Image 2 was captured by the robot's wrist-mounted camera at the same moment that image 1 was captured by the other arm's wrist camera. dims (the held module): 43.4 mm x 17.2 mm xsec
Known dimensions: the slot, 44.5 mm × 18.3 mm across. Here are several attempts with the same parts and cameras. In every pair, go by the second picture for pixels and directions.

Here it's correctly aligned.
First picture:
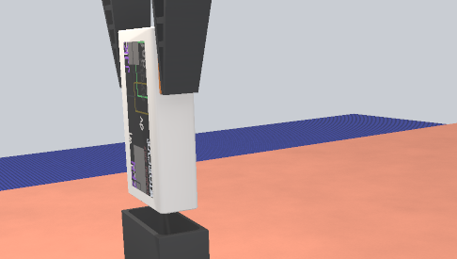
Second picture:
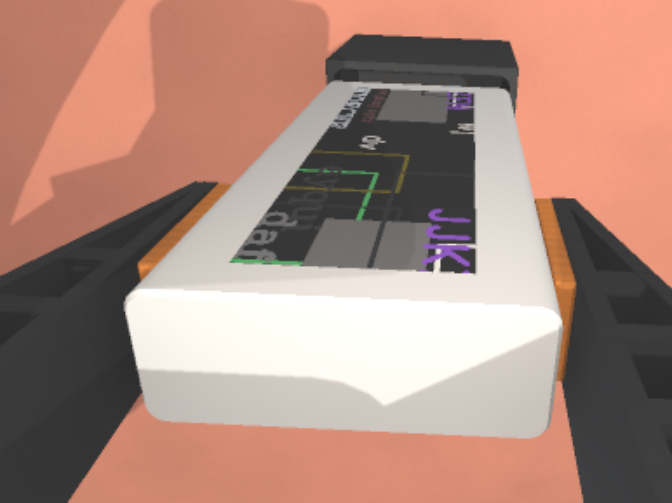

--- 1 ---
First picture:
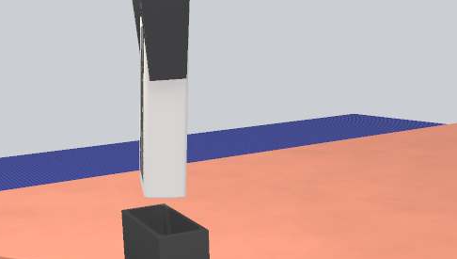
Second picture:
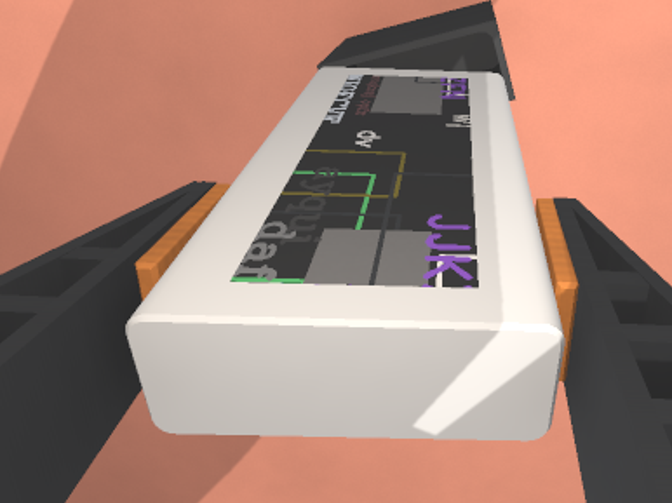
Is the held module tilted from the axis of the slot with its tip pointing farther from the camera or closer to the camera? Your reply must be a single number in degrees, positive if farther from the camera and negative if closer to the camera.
-3
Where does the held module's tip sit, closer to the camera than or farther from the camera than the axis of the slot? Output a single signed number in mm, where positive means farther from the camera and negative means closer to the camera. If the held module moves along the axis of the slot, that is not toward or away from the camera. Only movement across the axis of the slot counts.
0.3
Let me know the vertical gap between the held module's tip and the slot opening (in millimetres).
14.5 mm

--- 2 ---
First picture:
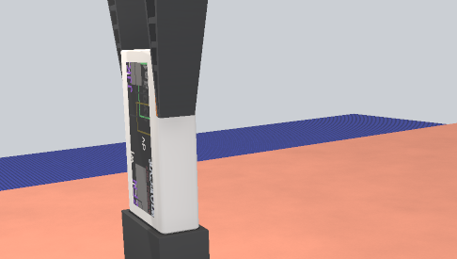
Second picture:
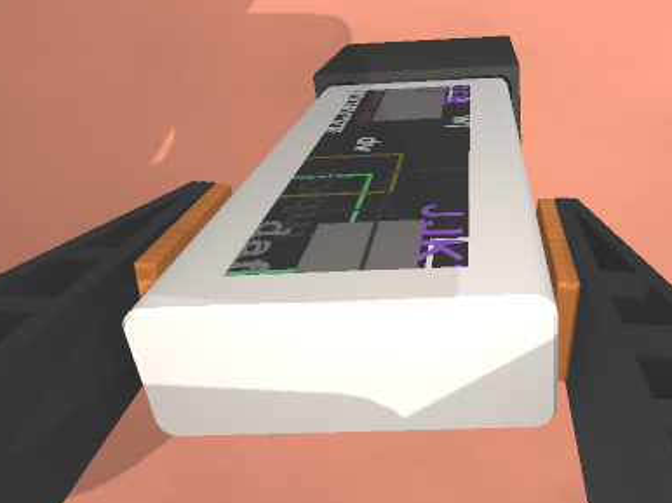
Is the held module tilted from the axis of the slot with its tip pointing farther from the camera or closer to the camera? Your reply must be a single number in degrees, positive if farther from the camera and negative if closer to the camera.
0
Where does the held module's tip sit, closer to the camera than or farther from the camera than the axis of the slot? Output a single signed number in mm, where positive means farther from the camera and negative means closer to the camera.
0.1
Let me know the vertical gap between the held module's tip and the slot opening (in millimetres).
0.2 mm

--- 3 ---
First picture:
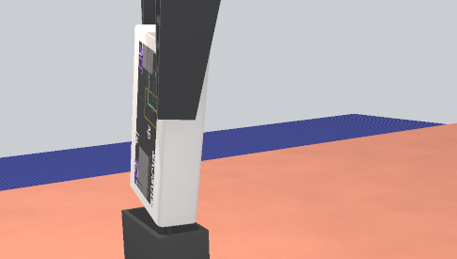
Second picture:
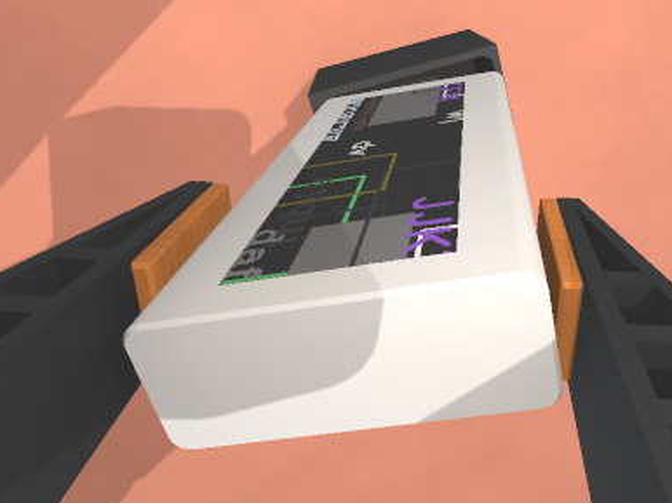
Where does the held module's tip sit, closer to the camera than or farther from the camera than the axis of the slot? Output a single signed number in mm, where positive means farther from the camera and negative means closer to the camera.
-0.2
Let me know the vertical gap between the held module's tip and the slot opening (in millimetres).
7.5 mm
